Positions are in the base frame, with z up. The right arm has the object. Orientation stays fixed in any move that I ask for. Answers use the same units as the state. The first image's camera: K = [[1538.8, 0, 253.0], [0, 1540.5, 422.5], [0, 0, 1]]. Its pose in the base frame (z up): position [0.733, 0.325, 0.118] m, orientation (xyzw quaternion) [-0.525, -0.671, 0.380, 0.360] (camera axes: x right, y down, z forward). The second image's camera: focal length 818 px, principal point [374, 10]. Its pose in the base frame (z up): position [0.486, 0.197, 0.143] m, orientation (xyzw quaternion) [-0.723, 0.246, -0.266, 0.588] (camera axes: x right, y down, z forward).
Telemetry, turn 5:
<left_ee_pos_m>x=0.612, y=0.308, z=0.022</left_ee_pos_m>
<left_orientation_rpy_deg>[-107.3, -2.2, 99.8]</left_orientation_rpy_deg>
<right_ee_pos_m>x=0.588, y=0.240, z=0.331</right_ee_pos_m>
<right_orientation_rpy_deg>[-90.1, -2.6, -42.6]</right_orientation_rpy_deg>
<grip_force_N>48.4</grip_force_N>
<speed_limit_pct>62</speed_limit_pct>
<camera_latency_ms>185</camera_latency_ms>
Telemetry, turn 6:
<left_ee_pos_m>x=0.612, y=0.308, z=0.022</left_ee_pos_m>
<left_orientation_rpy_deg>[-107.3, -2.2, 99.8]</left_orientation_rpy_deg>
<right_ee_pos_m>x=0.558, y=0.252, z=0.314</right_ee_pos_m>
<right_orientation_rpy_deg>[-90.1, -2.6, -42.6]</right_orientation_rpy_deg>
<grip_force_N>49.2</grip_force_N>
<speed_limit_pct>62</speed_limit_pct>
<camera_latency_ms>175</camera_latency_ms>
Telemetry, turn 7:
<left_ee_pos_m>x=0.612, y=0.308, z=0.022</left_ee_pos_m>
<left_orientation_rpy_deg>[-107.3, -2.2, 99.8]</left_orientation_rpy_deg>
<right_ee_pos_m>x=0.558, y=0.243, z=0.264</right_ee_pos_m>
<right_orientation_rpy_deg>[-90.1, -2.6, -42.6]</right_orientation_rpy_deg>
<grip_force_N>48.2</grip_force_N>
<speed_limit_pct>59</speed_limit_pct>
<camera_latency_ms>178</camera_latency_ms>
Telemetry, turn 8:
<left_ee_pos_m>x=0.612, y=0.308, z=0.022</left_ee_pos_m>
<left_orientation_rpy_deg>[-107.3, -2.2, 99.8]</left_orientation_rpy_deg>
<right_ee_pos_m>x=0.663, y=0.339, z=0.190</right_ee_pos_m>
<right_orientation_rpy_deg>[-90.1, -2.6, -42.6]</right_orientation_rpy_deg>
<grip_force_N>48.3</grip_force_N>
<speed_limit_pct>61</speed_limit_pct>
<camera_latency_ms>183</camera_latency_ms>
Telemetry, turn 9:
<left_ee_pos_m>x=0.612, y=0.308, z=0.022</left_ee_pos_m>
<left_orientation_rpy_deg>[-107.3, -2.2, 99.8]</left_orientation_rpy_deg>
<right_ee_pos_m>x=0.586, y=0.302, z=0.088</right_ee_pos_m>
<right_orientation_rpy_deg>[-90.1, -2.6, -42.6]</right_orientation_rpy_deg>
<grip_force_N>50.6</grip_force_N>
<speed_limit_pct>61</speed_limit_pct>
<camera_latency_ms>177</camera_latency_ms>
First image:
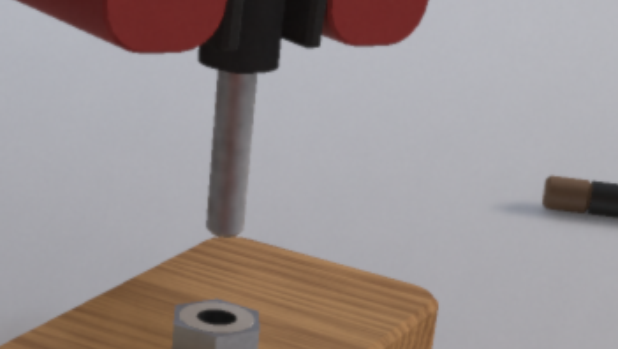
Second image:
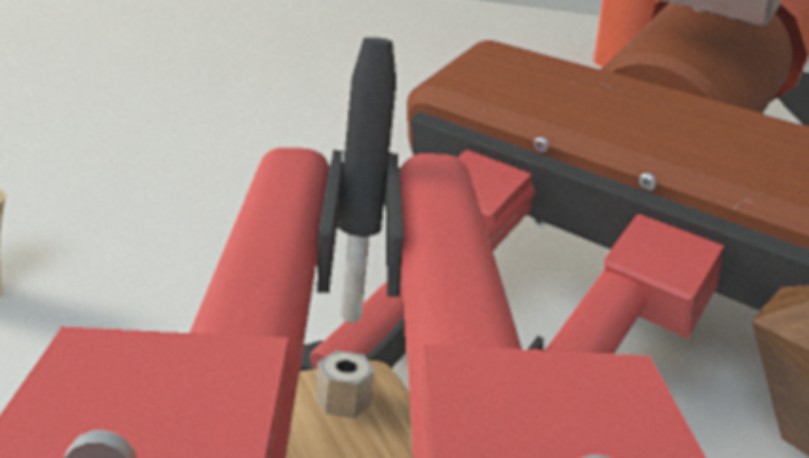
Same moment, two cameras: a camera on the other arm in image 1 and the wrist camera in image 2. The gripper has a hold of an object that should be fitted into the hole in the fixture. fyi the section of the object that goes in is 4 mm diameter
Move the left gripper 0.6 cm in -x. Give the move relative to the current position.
x=-0.006, y=0.000, z=0.000
